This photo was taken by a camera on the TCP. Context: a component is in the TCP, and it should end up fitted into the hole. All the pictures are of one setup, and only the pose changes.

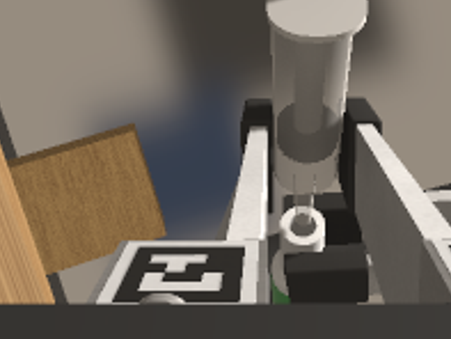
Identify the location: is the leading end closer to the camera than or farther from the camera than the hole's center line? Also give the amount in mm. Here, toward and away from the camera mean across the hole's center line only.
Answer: 0.0 mm
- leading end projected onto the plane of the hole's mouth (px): [302, 225]

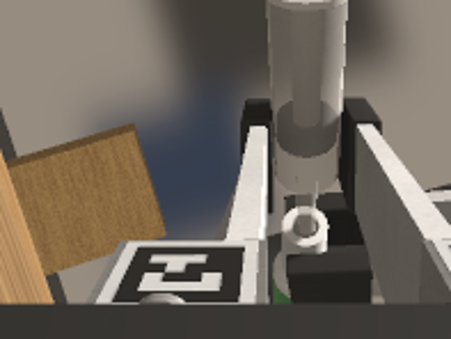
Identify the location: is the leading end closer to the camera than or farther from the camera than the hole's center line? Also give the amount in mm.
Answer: 1.9 mm closer
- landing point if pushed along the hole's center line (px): [306, 231]

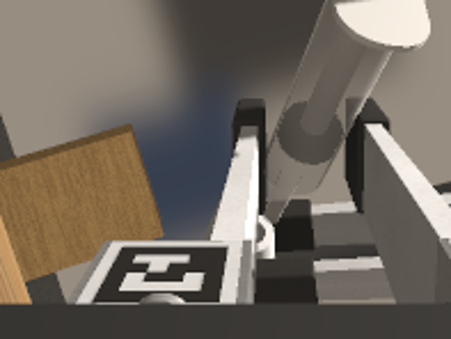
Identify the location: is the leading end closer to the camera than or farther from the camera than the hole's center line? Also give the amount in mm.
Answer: 0.4 mm closer
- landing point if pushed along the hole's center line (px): [271, 233]

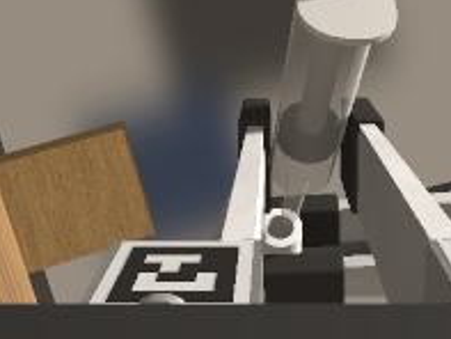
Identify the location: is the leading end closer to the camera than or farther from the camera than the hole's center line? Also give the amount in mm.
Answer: 0.5 mm farther
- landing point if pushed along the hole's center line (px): [288, 226]

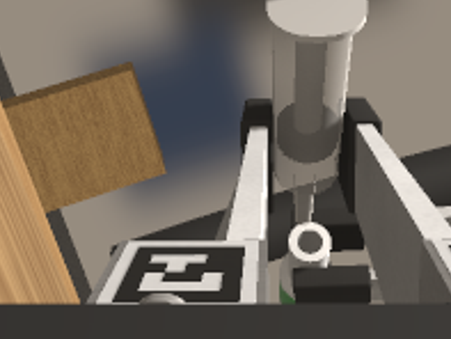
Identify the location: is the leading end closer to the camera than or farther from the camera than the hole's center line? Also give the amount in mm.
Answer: 1.0 mm closer
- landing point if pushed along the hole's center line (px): [301, 243]
